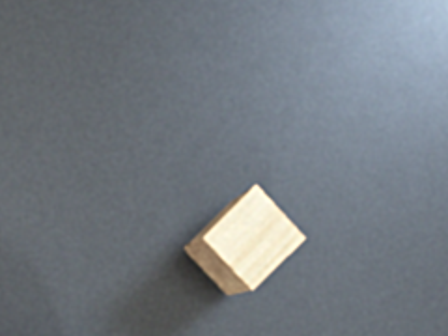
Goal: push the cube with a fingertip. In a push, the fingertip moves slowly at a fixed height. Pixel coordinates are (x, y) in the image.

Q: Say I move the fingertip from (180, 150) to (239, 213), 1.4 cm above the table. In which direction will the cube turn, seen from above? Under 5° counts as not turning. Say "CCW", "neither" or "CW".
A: CW
